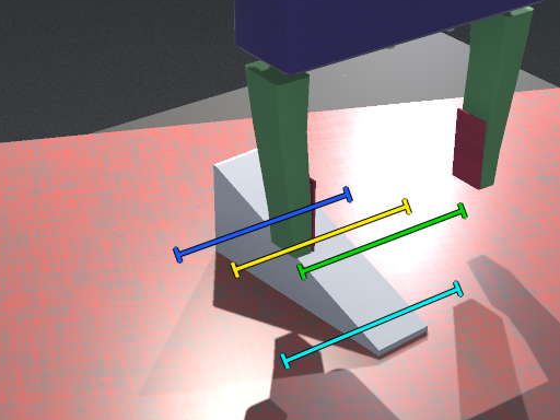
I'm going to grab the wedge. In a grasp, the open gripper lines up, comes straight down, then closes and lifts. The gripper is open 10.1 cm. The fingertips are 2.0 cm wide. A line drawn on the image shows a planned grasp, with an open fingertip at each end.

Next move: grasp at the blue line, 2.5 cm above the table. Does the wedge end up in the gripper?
Yes
